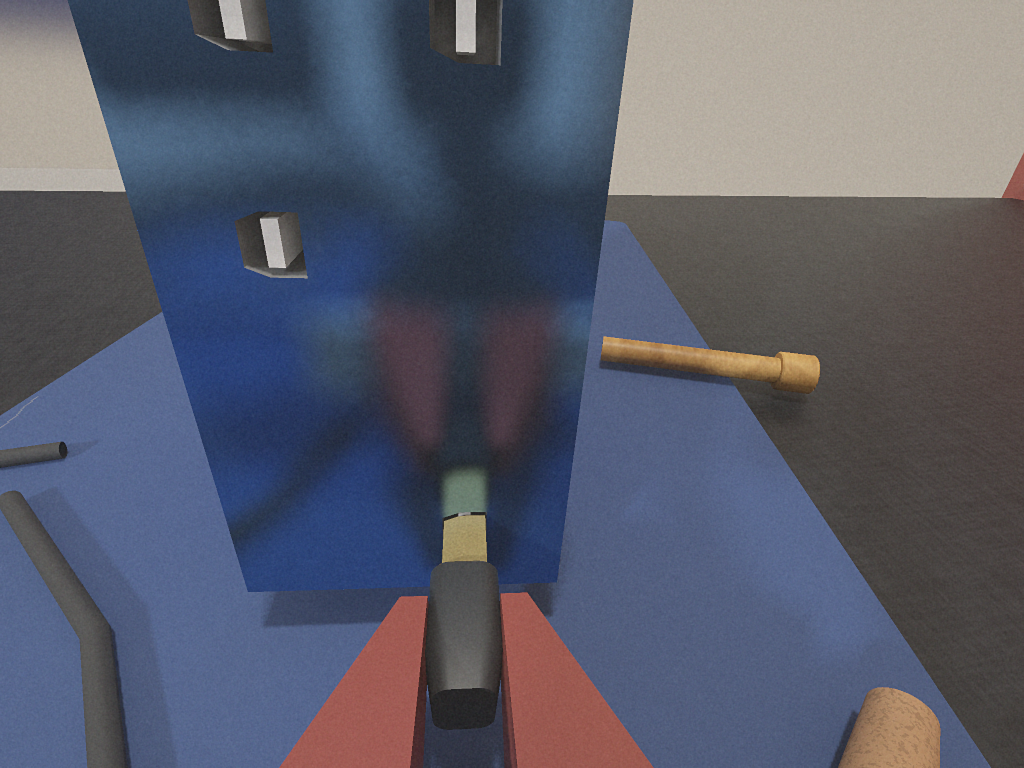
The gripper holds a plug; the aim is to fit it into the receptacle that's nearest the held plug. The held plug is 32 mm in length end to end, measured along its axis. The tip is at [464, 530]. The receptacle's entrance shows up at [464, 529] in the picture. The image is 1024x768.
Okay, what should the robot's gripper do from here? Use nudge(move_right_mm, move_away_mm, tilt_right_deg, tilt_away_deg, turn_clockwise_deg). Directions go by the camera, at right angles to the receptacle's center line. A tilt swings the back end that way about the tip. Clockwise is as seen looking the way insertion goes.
nudge(0.0, -0.1, 0, 0, 0)
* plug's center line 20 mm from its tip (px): [464, 629]
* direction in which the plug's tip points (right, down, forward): [-0.07, -0.50, 0.86]
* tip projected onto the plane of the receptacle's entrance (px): [464, 530]
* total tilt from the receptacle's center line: 0 degrees
